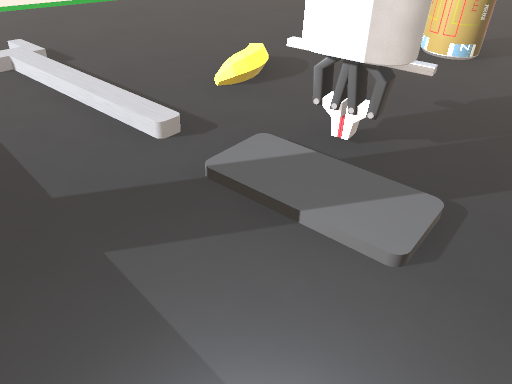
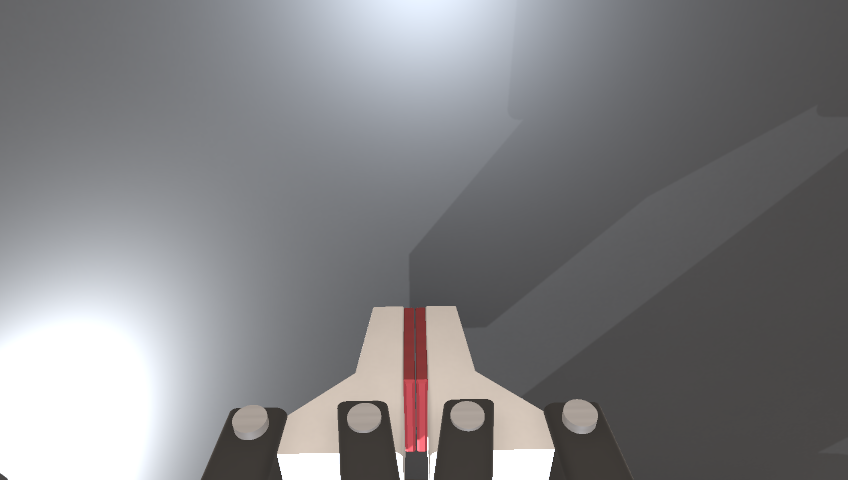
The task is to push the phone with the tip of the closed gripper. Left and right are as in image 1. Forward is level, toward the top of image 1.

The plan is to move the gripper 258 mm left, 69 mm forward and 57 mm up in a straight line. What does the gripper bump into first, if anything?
Nothing
